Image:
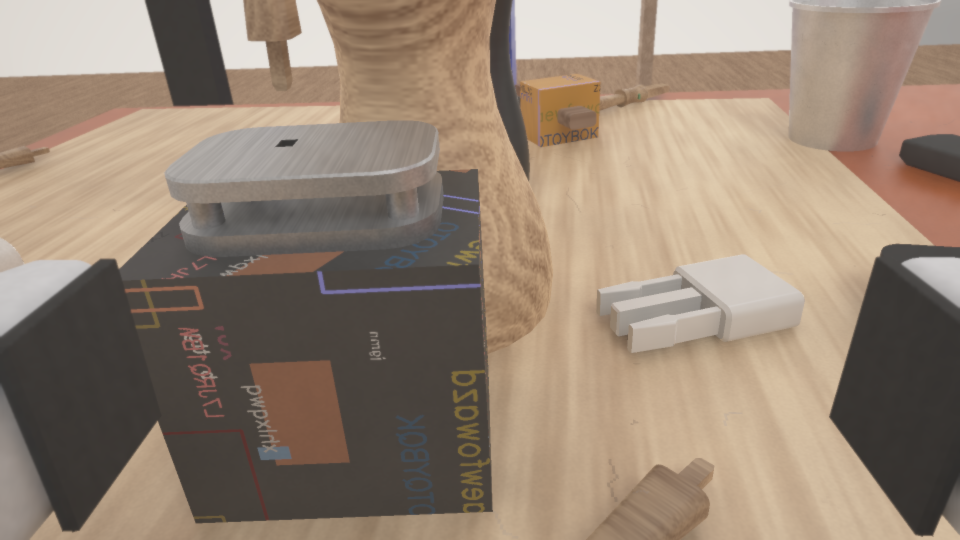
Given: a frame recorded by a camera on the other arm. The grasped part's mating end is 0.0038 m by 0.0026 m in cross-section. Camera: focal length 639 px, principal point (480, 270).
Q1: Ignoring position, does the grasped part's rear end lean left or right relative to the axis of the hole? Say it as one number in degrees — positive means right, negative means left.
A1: 2
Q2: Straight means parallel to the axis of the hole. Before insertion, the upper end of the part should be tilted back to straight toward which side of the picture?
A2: Left
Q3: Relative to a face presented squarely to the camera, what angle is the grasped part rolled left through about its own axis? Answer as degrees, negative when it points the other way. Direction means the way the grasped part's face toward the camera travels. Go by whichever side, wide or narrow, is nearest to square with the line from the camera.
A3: 17
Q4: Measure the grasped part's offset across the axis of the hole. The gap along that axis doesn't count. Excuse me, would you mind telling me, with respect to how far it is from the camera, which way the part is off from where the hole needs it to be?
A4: Too far from the camera
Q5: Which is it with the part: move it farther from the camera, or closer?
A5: Move it closer to the camera, 9.6 mm.
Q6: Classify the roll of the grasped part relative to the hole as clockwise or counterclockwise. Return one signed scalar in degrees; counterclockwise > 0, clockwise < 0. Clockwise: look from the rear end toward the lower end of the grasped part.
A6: -1
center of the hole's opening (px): (286, 143)
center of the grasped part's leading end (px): (283, 89)
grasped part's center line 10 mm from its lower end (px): (274, 30)
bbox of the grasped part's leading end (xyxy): [276, 87, 290, 91]
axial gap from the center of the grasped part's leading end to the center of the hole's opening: 7.1 mm
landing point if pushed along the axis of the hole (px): (291, 128)
